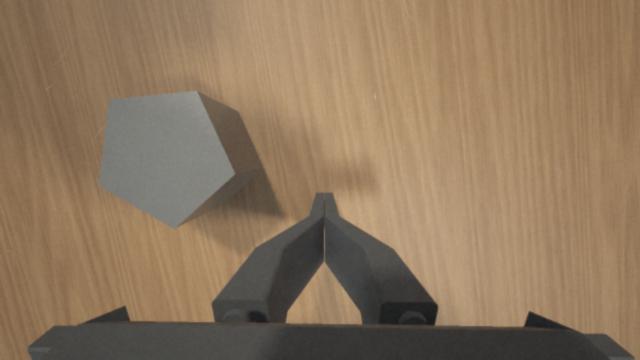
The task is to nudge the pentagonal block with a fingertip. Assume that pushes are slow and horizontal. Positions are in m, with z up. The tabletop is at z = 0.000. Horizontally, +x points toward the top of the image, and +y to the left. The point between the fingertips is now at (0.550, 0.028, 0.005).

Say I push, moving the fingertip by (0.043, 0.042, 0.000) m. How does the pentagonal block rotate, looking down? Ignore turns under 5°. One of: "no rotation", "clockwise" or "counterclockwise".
counterclockwise
